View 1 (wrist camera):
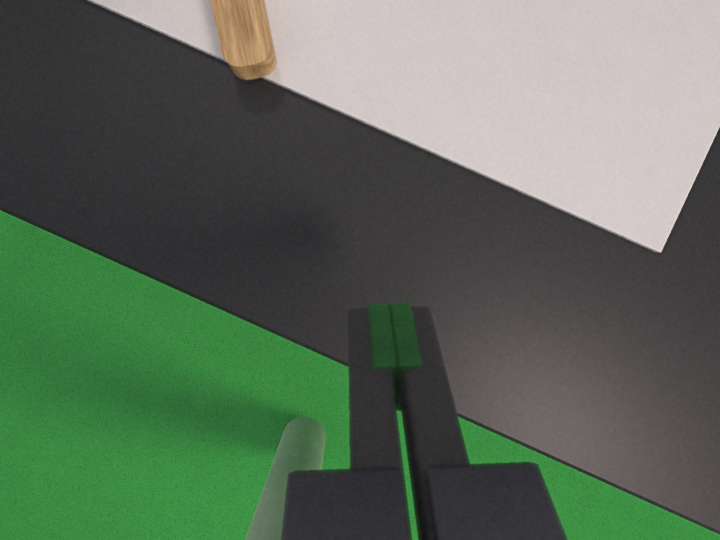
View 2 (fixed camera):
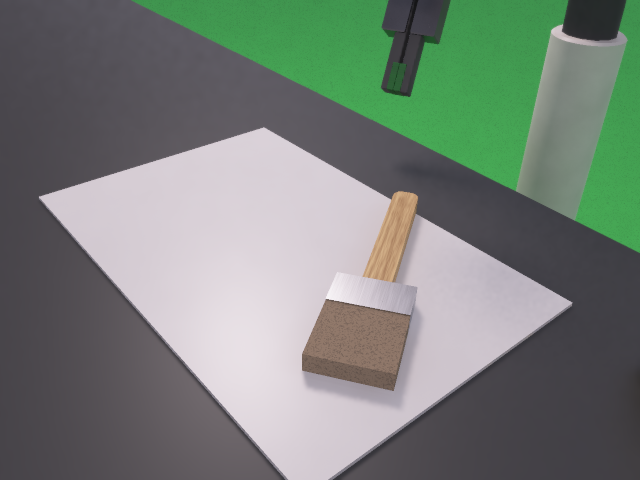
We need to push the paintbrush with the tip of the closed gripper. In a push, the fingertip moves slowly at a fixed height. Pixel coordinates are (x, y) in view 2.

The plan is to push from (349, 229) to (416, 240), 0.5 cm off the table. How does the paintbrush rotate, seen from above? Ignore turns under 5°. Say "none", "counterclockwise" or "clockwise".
clockwise
